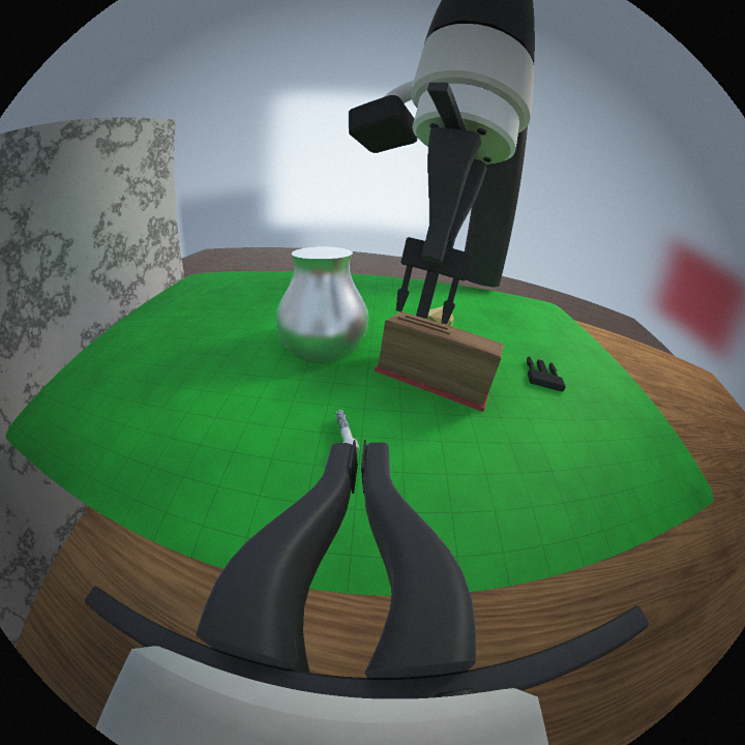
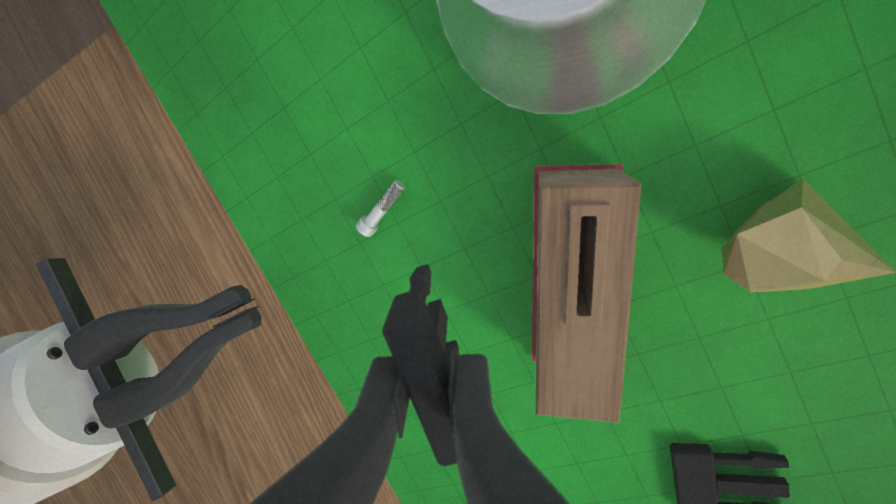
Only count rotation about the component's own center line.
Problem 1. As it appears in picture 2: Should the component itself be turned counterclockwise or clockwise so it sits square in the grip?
Clockwise
